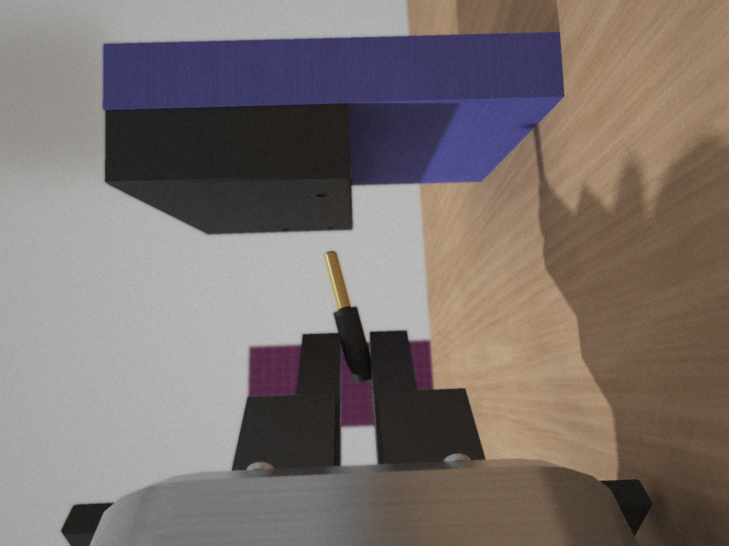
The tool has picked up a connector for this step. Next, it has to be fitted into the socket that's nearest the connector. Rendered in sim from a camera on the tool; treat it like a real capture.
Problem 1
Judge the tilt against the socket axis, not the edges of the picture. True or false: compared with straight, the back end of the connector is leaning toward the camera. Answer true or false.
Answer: true
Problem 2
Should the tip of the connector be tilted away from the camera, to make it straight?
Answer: No
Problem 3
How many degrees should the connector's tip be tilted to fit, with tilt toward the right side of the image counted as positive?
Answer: 13°
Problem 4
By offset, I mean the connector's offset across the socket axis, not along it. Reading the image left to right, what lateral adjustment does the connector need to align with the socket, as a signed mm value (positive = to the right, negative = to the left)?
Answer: -1.7 mm
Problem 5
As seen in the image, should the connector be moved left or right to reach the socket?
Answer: Left
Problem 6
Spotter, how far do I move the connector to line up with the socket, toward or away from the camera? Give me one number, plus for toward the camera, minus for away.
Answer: -4.5 mm
